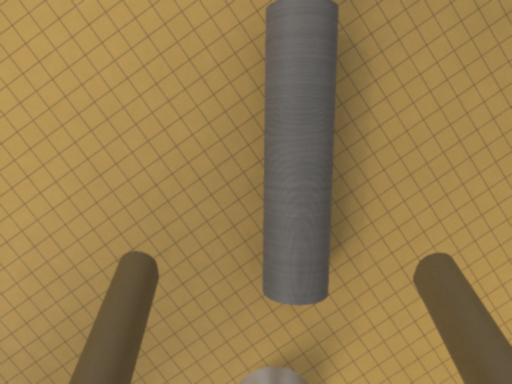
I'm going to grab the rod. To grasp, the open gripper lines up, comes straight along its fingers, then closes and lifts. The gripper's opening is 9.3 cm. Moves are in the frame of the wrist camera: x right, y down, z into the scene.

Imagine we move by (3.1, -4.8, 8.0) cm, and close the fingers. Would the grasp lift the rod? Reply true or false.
true

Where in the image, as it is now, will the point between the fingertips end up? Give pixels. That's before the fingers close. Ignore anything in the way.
(329, 157)

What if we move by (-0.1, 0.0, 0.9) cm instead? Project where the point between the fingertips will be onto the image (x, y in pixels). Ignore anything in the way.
(284, 265)

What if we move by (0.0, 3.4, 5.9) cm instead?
(278, 311)

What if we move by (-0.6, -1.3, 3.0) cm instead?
(269, 226)

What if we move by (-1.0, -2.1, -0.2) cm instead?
(259, 213)

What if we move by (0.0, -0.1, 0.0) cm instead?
(287, 268)

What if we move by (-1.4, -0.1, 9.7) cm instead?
(251, 236)

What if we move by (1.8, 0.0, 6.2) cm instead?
(311, 245)

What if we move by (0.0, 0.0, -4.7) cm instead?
(305, 313)
